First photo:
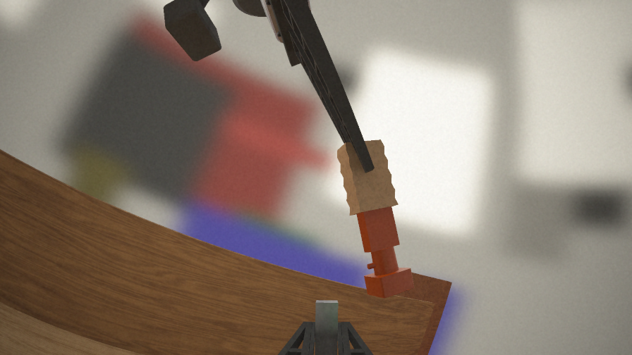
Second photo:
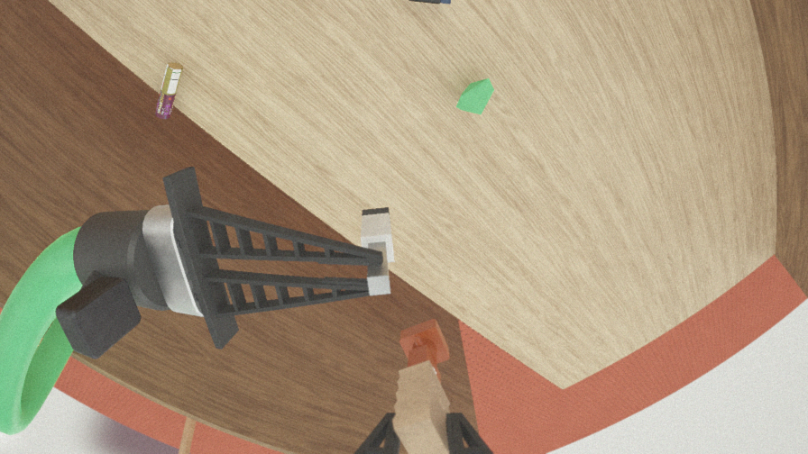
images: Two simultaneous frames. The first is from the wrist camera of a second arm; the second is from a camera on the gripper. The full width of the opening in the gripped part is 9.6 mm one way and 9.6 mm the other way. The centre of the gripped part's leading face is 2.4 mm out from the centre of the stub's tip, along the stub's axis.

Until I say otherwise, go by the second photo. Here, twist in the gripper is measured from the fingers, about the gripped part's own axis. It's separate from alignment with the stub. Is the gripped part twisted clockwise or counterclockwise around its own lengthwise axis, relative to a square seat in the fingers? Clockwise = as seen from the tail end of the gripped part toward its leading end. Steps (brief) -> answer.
Across its leading end, its midline runs from (407,346) to (442,333)
Square in the fingers, that would run from (405,340) to (443,339)
So it's rolled about 22° counterclockwise
So: counterclockwise
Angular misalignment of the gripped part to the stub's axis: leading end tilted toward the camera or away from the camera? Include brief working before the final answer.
If it were straight, the gripped part would be seen about 39° from end-on
It's seen about 27° from end-on
Its tail end leans 39 - 27 = 12° toward the camera, so its leading end points away from the camera
So: away
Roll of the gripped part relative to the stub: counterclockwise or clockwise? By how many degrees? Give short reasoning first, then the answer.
Across its leading end, its midline runs from (407,346) to (442,333)
Matched to the stub, that would run from (405,341) to (443,338)
So it's rolled about 18° counterclockwise
So: counterclockwise, 18 degrees
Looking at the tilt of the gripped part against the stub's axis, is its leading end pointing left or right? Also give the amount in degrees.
right, 6 degrees
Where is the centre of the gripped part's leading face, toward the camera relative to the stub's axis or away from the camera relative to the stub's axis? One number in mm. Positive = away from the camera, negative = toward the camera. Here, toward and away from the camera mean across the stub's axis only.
+32.2
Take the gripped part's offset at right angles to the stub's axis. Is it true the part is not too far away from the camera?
No
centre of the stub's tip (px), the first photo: (326,301)
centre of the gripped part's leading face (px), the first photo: (390,291)
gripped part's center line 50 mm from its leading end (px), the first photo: (370,195)
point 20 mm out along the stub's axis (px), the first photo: (327,256)
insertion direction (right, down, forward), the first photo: [-0.01, 0.96, -0.29]
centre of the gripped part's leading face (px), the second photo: (424,340)
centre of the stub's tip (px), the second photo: (378,285)
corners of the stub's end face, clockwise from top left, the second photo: (367,277), (388,275), (390,293), (369,295)
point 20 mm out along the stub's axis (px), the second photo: (379,310)
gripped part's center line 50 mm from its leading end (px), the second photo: (424,399)
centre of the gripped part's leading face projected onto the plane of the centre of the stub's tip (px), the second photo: (424,337)
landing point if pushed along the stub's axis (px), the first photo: (390,296)
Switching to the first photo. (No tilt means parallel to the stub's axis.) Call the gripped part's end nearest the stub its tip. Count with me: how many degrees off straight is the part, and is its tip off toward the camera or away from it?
7 degrees, away from the camera.
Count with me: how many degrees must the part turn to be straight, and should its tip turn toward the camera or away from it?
7 degrees, toward the camera.
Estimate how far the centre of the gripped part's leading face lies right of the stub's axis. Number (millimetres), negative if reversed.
+29.6
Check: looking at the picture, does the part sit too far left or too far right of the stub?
Too far right
